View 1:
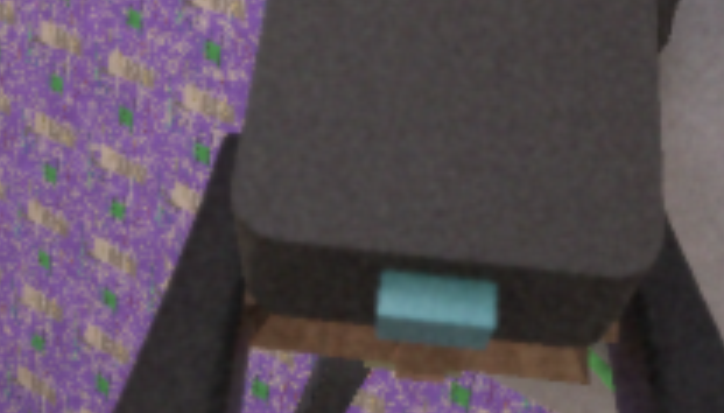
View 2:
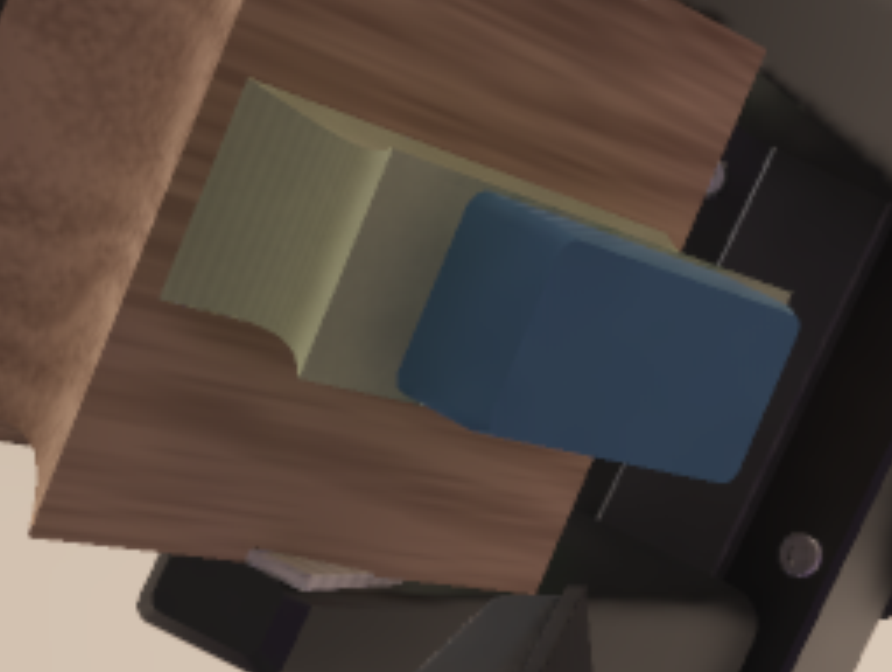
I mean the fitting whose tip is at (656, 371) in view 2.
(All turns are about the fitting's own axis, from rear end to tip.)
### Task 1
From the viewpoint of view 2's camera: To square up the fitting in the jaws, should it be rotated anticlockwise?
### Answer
no
